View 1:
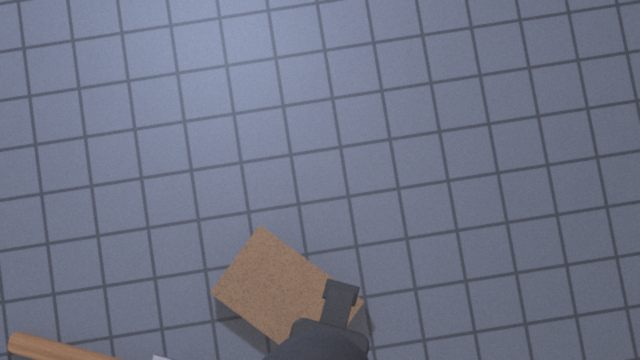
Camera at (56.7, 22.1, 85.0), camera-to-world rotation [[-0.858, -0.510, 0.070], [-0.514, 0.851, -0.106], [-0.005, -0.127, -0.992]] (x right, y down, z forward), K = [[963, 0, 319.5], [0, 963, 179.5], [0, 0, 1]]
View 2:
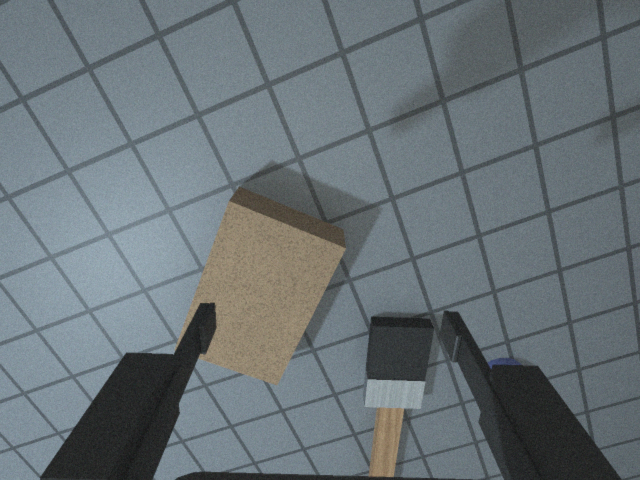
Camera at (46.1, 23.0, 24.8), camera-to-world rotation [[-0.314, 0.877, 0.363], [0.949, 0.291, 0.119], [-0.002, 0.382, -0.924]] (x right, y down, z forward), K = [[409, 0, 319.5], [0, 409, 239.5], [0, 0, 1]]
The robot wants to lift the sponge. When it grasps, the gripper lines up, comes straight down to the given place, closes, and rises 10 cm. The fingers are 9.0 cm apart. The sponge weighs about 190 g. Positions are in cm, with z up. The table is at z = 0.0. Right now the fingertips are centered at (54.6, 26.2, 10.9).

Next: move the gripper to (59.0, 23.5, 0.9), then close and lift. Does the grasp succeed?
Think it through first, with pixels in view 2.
Open fingertips: (196, 273) and (334, 278)
Their height above the table: 0.9 cm
Way in: clear.
The fingers overlap it by 2.1 cm from their tips.
Width at the pads: 8.0 cm
Once gripped, the pads press on it about 20° from head-on.
Weight: about 190 g
Center of mass: (258, 289), 0.8 cm horizontally from the middle of where it's gripped
The pads can hold that.
Answer: Yes.

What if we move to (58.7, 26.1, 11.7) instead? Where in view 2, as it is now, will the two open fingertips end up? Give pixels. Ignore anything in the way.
(189, 403) and (404, 410)

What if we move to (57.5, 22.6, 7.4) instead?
(148, 304) and (331, 310)

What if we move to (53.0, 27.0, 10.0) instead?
(251, 275) and (472, 283)

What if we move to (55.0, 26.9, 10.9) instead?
(232, 325) and (454, 333)

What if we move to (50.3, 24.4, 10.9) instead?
(193, 202) and (445, 211)

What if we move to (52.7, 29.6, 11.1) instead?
(314, 300) and (545, 307)
